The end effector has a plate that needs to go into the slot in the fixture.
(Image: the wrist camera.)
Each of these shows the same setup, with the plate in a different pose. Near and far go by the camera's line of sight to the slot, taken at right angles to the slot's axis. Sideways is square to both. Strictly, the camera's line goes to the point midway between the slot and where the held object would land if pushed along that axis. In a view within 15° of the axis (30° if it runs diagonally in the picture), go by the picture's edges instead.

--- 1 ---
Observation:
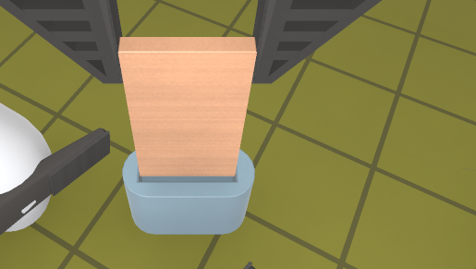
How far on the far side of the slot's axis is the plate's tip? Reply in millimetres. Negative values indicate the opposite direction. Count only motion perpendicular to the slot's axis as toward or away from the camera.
0.0
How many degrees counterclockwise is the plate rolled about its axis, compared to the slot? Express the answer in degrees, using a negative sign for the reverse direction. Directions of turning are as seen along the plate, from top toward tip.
0
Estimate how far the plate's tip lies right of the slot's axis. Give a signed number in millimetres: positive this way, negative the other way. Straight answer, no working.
0.0
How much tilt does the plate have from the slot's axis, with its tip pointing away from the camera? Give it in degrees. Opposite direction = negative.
0
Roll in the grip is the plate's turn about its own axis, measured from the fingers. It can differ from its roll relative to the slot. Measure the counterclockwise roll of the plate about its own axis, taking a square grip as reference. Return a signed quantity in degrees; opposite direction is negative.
0
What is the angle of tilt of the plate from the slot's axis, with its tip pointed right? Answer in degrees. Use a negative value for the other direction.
0

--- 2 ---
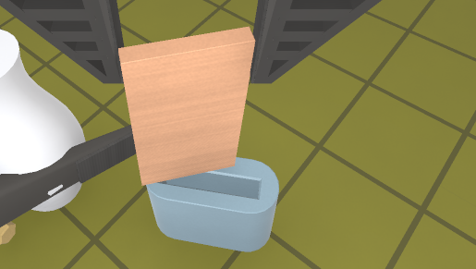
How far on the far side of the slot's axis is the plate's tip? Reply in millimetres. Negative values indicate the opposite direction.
4.7
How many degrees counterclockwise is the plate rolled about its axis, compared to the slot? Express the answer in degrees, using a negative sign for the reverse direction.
25
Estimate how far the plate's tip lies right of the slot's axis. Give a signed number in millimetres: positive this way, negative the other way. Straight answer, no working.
-7.6
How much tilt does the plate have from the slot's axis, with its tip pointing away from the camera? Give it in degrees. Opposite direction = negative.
2
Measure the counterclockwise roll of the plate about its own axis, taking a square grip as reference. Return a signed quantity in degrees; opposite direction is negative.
13
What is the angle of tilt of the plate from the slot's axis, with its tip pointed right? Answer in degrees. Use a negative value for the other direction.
-3

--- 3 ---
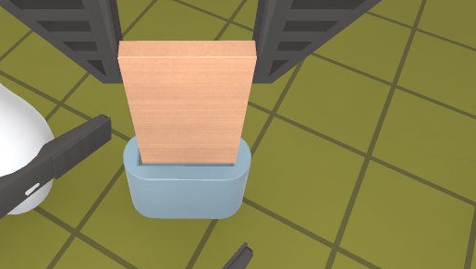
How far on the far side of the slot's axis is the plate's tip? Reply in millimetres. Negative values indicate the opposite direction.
-2.0
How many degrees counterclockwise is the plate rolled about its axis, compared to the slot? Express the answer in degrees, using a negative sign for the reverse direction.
0
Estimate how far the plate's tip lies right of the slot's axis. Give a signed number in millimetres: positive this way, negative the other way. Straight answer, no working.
1.1
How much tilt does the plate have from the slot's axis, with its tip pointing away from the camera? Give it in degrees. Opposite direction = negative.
6
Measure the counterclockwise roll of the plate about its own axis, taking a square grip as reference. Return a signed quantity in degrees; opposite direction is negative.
0
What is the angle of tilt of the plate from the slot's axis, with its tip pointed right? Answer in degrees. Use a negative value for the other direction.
1

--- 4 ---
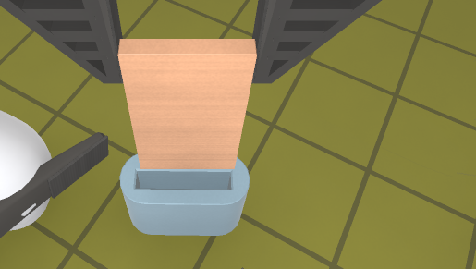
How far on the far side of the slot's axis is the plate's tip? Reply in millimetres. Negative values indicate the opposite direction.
3.7
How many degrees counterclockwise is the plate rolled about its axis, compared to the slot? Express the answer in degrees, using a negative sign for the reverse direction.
1
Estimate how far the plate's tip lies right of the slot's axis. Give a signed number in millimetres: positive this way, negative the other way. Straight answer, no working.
1.6
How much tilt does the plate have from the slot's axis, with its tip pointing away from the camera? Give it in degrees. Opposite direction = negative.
0
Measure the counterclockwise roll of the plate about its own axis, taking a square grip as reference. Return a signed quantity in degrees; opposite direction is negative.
0
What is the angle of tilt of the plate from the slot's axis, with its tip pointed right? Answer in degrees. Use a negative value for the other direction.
0

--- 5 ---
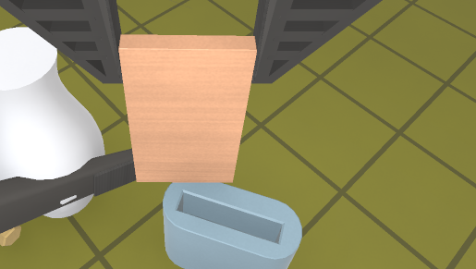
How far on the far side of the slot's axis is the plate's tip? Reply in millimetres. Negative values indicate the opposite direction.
12.2
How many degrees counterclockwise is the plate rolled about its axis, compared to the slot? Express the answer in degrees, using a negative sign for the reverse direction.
19
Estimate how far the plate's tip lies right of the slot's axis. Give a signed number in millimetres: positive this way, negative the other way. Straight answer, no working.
-17.4
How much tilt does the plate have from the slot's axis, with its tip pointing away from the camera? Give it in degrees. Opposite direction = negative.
0
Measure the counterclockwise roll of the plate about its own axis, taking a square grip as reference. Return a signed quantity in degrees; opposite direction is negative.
0
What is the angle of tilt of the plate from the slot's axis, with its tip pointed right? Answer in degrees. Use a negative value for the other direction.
0

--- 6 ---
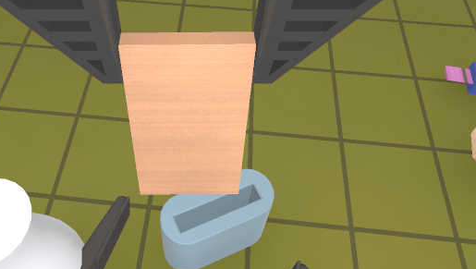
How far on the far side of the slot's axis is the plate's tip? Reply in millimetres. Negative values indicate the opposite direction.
-5.4
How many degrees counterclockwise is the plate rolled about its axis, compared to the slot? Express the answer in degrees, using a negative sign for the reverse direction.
-23
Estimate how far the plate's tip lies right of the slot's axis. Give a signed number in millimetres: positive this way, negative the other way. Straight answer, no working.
-11.5
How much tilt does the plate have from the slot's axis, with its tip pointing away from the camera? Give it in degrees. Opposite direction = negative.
-8
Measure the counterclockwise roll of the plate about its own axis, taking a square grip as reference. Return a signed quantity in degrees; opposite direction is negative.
0
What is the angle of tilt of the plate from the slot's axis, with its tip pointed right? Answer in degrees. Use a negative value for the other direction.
1

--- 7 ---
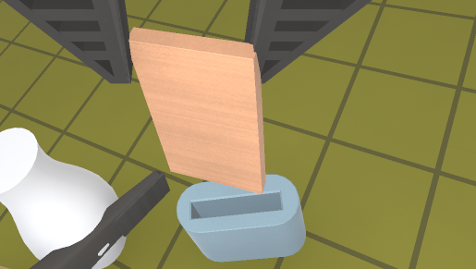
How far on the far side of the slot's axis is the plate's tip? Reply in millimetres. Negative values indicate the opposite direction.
2.0
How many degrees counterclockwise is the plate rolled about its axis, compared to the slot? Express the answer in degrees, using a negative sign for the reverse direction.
-19
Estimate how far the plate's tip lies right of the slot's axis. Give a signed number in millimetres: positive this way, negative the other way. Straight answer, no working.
-1.3
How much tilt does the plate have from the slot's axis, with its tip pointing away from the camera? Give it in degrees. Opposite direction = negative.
0
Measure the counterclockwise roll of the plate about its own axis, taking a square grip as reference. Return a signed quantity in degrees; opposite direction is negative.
-20
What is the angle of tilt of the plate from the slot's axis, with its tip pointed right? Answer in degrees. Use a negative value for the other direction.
-7

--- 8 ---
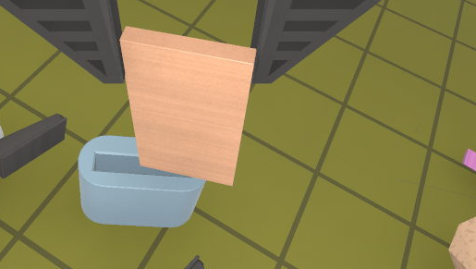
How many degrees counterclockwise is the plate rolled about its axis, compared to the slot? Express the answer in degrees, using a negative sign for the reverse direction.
-14
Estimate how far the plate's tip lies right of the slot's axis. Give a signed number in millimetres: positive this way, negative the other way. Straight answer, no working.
16.4
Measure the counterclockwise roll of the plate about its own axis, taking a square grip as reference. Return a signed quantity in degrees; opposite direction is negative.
-14
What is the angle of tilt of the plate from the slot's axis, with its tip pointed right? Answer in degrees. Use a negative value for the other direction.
9
